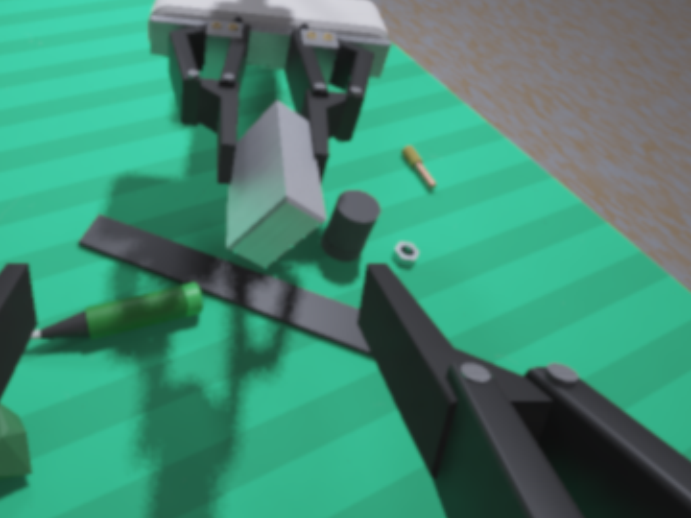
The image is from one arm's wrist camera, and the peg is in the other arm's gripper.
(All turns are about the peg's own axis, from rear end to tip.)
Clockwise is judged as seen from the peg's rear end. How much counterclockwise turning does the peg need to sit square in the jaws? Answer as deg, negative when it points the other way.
-32
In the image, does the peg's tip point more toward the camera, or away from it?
toward
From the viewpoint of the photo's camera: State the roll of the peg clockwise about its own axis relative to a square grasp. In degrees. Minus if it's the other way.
32
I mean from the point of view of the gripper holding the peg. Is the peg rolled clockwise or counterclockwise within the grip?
counterclockwise
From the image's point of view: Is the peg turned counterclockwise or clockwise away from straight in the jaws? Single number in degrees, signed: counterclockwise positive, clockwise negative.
-32
